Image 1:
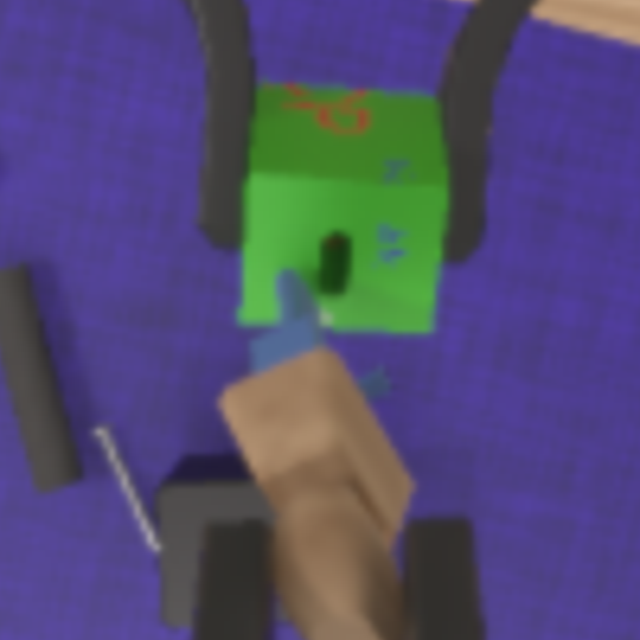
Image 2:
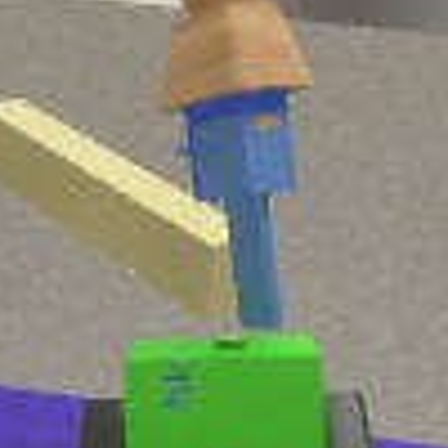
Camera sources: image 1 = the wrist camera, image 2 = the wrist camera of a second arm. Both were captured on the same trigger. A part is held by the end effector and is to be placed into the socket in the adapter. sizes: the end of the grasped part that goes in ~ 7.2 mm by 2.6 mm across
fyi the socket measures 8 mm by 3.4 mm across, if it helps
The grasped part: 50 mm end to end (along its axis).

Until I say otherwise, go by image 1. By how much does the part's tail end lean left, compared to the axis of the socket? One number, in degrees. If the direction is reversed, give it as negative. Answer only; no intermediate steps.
-6
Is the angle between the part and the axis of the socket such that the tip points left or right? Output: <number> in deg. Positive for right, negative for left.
-6
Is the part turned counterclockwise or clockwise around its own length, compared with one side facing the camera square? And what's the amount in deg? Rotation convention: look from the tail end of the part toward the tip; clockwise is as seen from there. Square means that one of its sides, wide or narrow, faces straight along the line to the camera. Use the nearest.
counterclockwise, 19 deg
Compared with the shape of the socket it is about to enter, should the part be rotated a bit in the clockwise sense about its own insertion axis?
Yes
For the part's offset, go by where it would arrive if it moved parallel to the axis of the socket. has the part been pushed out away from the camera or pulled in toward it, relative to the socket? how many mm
pushed out away from the camera, 3 mm
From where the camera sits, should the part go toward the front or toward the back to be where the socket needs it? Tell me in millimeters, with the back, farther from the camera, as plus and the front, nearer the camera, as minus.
-3 mm
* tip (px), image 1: (297, 294)
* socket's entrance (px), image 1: (335, 265)
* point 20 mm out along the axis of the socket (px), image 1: (335, 375)
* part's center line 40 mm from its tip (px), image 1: (335, 556)
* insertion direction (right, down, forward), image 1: [-0.08, -0.52, 0.85]
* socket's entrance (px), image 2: (229, 345)
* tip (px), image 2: (261, 327)
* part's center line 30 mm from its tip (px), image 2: (228, 60)
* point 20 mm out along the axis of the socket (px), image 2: (224, 161)
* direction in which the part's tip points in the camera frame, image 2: [0.12, 0.99, 0.04]
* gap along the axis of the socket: 1 mm
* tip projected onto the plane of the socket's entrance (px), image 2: (261, 340)
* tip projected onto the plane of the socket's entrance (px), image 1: (297, 287)
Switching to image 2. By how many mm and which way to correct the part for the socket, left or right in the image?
4 mm left
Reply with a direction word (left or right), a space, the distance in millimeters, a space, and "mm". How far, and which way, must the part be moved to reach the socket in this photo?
left 4 mm
